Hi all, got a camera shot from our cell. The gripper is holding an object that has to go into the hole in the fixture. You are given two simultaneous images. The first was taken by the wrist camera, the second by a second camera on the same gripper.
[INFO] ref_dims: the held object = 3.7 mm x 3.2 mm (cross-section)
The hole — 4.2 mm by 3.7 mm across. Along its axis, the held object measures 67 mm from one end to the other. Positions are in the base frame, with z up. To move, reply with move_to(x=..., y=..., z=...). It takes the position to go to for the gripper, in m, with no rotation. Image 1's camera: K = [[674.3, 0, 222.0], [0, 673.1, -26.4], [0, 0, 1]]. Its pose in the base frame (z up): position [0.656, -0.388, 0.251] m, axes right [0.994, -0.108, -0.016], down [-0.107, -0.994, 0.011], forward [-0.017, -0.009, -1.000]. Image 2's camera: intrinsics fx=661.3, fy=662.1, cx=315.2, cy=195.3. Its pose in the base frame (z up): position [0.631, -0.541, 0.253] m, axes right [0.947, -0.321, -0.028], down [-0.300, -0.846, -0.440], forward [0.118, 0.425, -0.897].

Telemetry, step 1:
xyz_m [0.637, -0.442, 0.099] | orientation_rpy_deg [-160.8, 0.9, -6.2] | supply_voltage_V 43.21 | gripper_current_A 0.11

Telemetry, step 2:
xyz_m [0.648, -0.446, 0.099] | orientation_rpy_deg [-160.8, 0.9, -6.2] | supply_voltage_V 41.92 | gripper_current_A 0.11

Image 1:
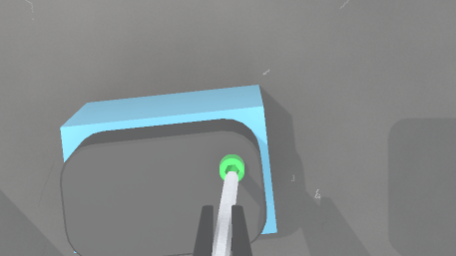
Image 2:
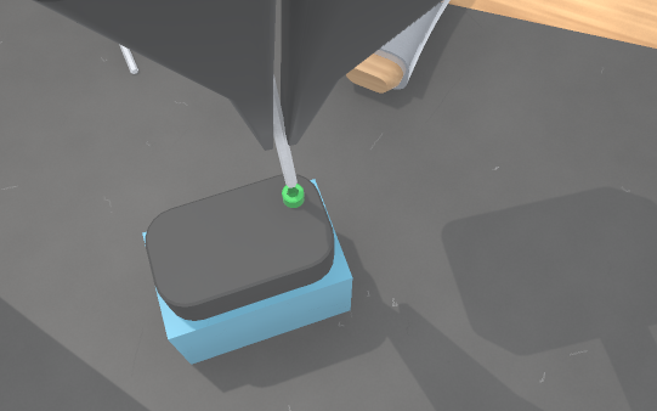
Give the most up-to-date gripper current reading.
0.11 A

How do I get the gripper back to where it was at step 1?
move_to(x=0.637, y=-0.442, z=0.099)

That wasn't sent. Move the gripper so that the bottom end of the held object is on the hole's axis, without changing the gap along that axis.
move_to(x=0.648, y=-0.446, z=0.099)
